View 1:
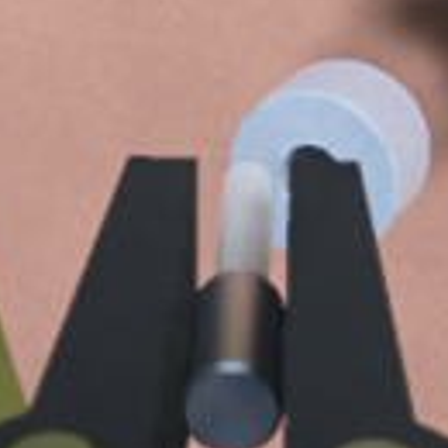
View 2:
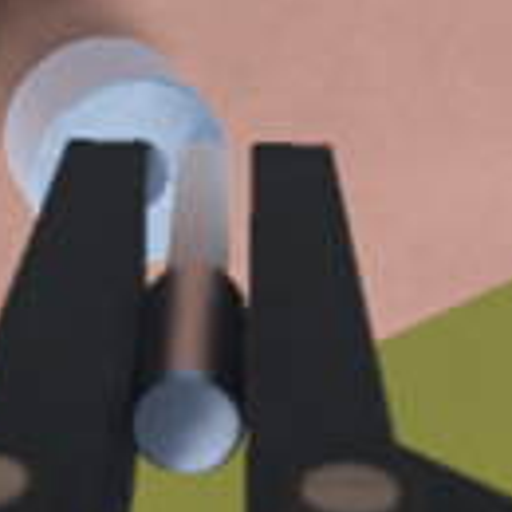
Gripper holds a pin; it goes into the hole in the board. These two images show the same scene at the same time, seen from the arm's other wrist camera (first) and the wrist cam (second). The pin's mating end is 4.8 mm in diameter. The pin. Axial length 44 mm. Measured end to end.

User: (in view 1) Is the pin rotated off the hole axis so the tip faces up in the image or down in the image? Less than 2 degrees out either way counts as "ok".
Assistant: ok

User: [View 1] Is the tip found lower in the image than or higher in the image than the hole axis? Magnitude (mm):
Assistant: Lower, 1 mm

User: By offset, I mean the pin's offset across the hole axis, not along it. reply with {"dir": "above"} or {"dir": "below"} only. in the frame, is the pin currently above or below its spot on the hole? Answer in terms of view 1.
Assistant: {"dir": "below"}

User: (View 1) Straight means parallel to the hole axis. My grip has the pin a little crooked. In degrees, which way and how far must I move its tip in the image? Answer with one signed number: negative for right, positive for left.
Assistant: -20°
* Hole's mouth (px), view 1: (311, 178)
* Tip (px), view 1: (248, 184)
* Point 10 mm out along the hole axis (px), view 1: (275, 214)
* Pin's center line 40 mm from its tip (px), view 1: (233, 385)
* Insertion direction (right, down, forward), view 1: [0.37, -0.24, 0.90]
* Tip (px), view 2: (205, 166)
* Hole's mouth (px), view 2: (133, 175)
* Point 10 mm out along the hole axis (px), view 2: (167, 222)
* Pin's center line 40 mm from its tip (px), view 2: (187, 394)
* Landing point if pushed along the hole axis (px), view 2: (198, 158)
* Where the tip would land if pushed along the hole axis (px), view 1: (255, 178)

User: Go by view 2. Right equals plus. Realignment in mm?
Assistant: -6 mm

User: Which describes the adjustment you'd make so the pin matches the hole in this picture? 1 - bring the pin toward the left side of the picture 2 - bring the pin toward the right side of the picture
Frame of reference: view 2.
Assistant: 1
